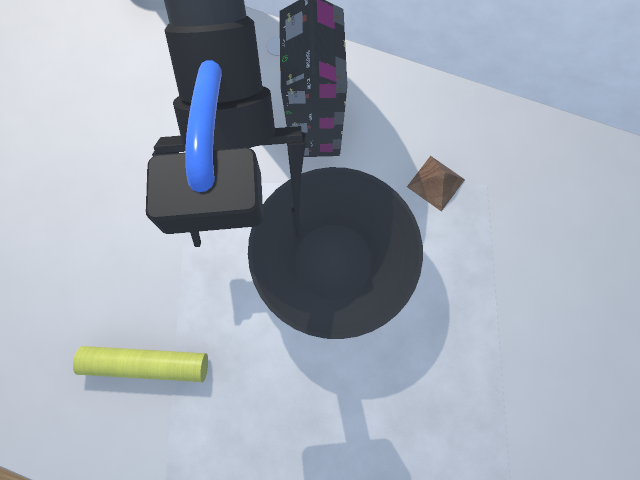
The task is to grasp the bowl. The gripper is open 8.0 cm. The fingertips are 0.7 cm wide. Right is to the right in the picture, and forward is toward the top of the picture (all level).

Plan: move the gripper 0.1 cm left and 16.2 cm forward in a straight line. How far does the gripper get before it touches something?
About 3.6 cm
